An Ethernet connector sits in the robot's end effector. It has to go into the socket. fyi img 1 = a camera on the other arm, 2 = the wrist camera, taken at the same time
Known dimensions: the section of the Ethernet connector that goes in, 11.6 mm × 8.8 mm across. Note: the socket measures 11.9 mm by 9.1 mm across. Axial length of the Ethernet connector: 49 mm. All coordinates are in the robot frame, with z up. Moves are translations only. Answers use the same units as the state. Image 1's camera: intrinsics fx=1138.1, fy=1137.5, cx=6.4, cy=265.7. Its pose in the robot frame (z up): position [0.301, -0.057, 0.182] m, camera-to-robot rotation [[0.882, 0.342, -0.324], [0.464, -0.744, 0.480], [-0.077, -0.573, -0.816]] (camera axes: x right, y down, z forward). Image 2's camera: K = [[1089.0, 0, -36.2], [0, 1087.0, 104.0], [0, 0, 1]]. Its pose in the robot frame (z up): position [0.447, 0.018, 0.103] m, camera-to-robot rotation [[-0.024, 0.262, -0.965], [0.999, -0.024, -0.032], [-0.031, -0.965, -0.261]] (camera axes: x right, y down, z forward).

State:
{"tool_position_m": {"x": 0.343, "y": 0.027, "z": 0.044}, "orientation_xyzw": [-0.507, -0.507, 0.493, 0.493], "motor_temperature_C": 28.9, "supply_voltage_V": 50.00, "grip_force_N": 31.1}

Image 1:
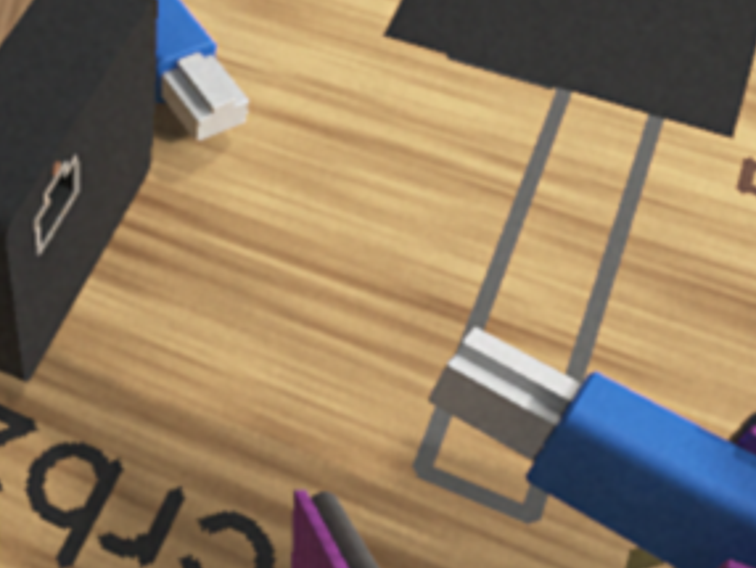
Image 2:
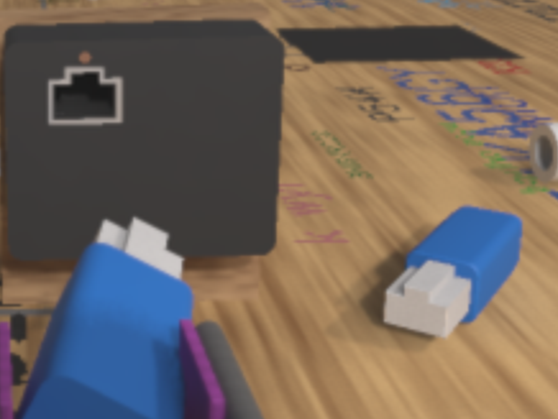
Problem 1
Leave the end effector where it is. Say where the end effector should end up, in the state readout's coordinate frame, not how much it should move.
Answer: {"x": 0.343, "y": 0.027, "z": 0.044}
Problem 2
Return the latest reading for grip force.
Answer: 31.1 N
